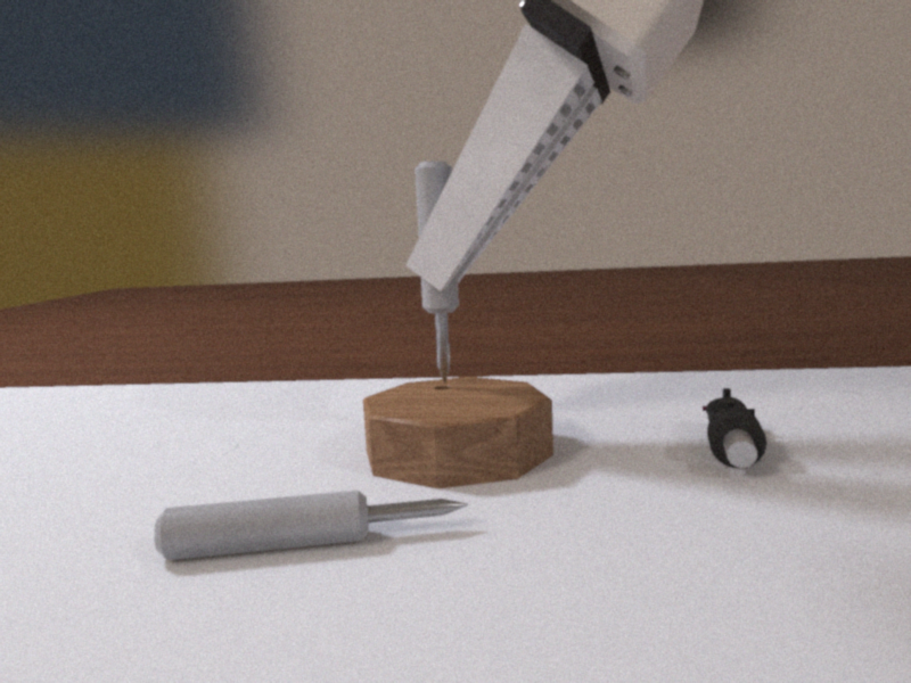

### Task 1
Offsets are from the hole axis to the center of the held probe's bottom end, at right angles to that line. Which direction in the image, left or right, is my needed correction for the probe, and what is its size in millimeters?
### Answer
Left, 0.6 mm
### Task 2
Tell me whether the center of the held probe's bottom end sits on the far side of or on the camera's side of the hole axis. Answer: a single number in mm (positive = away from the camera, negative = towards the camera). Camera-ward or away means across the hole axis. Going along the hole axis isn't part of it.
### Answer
-0.7
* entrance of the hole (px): (443, 387)
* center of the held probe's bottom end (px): (444, 383)
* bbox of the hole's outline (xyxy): [434, 385, 452, 389]
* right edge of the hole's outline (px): (452, 386)
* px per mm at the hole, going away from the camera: 0.7
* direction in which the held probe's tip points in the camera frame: [0.05, 0.98, 0.17]
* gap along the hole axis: 1.6 mm
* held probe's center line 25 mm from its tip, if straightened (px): (441, 312)
